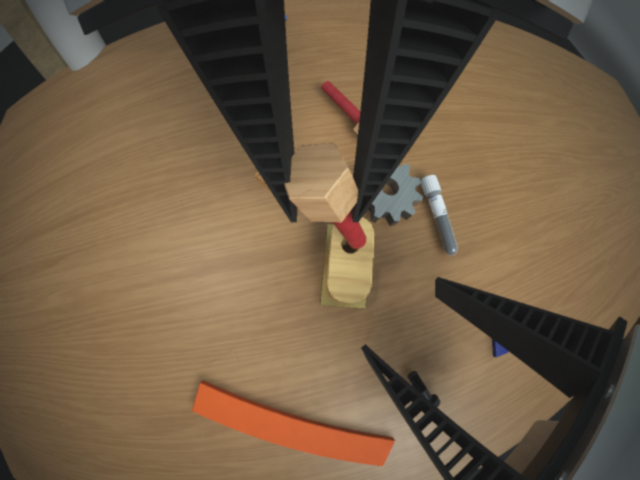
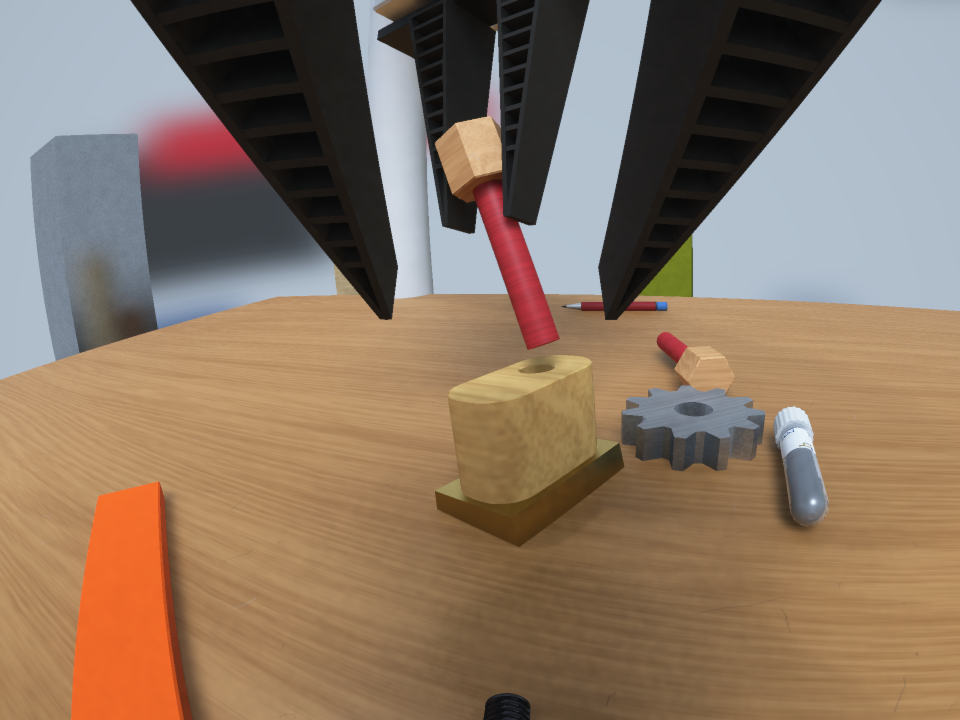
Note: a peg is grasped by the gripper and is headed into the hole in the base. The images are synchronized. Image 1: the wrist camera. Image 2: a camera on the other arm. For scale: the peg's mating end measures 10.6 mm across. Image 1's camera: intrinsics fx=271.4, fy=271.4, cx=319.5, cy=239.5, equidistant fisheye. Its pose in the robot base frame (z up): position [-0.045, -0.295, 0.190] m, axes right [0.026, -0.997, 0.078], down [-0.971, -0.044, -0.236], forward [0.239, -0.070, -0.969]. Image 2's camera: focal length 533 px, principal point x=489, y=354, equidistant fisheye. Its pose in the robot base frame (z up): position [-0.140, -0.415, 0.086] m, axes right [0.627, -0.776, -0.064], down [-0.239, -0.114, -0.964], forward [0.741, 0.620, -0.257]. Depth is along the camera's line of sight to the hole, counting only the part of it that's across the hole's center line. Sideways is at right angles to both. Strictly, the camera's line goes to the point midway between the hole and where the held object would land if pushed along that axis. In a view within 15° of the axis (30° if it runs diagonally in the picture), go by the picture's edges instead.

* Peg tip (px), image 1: x=357, y=239
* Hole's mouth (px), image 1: x=350, y=244
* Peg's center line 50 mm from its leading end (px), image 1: x=333, y=201
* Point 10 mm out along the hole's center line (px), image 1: x=352, y=240
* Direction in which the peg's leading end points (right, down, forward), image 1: [0.31, 0.30, 0.90]
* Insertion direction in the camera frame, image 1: [-0.01, 0.24, 0.97]
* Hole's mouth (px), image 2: x=536, y=368
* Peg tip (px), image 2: x=543, y=344
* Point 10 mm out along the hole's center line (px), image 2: x=533, y=337
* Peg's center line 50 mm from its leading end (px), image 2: x=491, y=197
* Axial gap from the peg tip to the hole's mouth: 7.6 mm
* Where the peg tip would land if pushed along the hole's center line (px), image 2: x=545, y=368
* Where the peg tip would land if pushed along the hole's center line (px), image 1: x=355, y=242
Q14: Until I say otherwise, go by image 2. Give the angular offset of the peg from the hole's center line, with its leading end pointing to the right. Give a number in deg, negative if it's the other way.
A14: 13
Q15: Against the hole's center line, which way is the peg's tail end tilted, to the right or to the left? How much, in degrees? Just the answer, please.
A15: Left, 13°
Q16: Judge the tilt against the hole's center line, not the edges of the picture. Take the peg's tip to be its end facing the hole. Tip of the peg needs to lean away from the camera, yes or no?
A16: Yes
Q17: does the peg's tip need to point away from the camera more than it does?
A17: yes
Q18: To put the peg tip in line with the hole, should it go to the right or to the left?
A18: Left
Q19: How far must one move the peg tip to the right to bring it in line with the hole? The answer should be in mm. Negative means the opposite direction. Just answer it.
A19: -2.9
